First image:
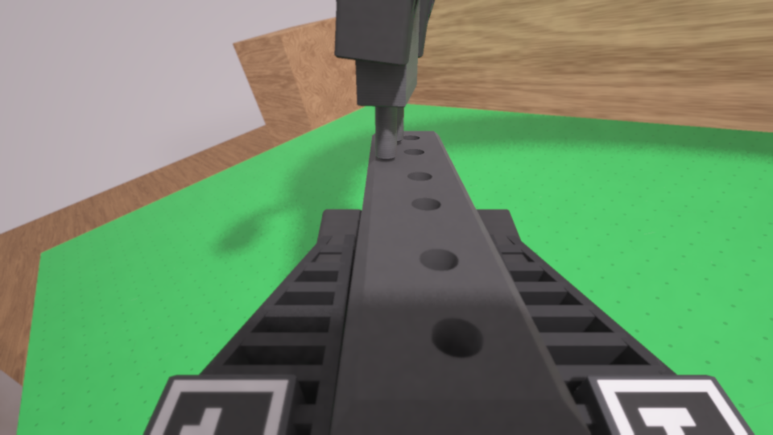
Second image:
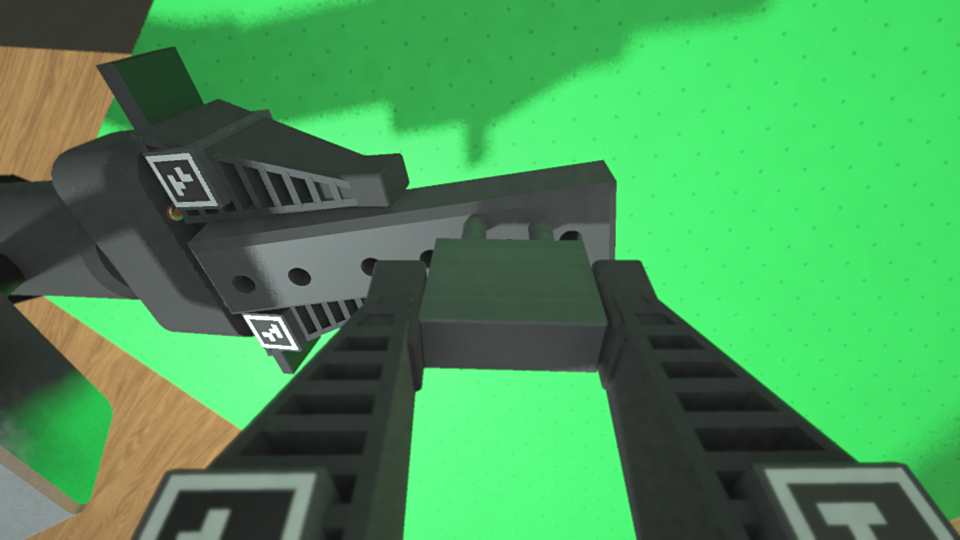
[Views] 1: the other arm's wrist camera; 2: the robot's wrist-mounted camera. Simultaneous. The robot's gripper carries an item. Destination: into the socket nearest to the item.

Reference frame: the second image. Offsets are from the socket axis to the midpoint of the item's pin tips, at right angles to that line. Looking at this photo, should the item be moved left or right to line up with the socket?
It should be moved right.

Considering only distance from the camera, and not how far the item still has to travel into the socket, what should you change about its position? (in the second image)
Move it farther from the camera

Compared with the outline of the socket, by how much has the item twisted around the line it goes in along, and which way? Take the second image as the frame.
Clockwise, 9°.

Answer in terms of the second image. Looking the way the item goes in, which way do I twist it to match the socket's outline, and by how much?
Counterclockwise, 9°

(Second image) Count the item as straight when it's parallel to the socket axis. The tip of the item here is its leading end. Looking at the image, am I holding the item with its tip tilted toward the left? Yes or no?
No

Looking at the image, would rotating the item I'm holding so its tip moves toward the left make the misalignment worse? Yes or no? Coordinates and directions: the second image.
No
